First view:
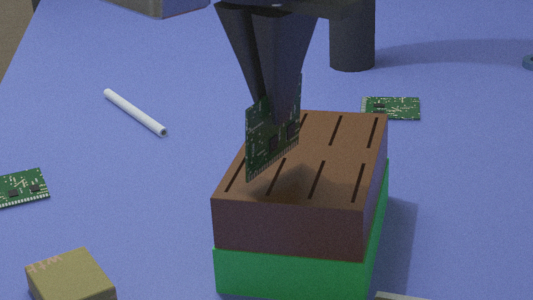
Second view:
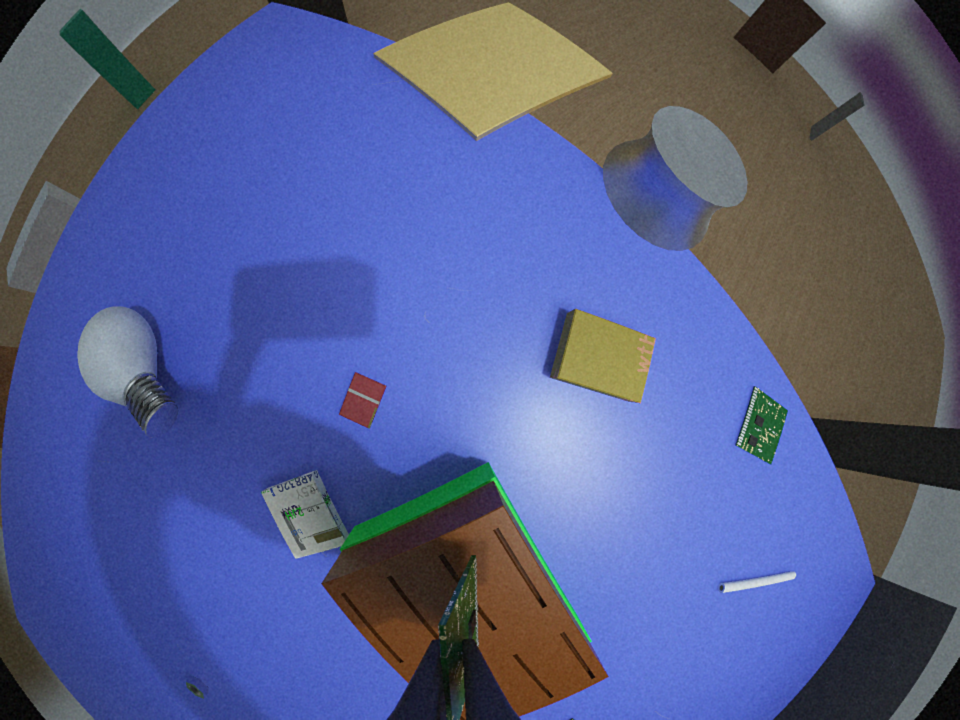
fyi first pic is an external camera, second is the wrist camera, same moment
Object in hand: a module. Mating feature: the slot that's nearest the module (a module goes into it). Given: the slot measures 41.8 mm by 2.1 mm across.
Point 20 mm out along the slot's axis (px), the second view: [472, 629]
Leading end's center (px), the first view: [272, 162]
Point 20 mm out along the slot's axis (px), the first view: [274, 141]
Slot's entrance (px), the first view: [276, 175]
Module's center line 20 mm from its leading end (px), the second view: [465, 636]
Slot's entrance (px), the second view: [469, 596]
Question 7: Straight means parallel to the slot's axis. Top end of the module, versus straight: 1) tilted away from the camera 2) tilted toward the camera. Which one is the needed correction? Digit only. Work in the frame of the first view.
1
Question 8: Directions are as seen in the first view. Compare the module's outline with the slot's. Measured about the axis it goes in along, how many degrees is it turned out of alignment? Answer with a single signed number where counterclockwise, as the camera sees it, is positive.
-27 degrees
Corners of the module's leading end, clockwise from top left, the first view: [245, 182], [296, 143], [298, 144], [247, 183]
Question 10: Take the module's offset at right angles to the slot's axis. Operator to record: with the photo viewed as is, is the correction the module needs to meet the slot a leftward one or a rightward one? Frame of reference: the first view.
Rightward
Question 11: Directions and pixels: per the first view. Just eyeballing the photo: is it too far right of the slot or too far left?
It's too far left.
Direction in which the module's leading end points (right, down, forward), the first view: [-0.02, 0.76, 0.65]
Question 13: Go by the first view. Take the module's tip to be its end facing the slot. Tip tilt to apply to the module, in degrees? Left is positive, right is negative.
-3°
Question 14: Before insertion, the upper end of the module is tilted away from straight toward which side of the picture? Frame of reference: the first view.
Right
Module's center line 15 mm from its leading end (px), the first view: [273, 140]
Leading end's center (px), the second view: [475, 606]
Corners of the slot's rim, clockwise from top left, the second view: [438, 556], [443, 553], [497, 629], [492, 631]
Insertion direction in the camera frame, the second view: [-0.07, 0.05, 1.00]
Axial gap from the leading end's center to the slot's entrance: 7 mm
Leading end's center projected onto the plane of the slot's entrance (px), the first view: [273, 175]
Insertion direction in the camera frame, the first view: [0.05, 0.89, 0.45]
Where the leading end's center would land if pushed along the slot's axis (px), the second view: [474, 594]
